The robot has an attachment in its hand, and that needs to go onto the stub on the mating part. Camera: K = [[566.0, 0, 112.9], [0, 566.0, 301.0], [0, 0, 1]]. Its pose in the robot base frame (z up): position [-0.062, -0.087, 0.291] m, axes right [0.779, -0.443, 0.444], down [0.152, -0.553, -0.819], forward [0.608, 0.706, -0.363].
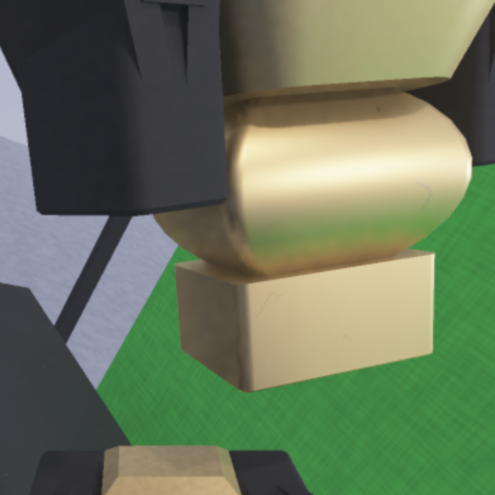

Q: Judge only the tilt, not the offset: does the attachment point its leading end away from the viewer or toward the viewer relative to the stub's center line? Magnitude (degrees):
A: Toward, 4.8 degrees

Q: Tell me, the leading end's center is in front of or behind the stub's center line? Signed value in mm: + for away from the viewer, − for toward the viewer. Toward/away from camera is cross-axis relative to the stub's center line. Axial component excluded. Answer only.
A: +4.9

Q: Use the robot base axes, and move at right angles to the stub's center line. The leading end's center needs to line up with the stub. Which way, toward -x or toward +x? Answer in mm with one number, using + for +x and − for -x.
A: -12.7

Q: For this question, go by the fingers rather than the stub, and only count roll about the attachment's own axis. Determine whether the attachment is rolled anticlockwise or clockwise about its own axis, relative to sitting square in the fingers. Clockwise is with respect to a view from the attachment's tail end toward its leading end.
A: Clockwise

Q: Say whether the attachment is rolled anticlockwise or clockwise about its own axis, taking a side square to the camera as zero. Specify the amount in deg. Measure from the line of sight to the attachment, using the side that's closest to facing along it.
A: Anticlockwise, 32.4 degrees

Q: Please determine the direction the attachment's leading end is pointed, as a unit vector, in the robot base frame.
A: [0.36, -0.43, -0.83]

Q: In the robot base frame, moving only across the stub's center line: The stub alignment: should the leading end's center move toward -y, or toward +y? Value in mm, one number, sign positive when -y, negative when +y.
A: -5.4

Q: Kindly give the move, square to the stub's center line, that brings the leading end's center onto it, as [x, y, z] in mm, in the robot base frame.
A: [-12.7, 5.4, -7.0]

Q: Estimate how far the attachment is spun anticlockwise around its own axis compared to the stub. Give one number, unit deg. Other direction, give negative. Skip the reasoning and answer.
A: +17.3

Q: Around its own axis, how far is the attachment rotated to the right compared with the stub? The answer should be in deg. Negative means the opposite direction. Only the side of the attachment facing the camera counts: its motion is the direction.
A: +17.3
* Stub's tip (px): (169, 460)
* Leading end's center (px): (297, 351)
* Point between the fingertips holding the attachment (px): (297, 185)
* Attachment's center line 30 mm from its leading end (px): (289, 89)
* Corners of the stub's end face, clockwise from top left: (119, 445), (215, 445), (223, 476), (118, 476)
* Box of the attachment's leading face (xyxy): [178, 320, 438, 395]
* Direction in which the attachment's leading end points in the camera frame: [0.10, 0.97, 0.21]
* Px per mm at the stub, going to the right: 8.0
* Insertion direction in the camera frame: [0.02, 0.95, 0.31]
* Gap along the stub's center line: 13.8 mm
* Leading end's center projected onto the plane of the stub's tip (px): (288, 451)
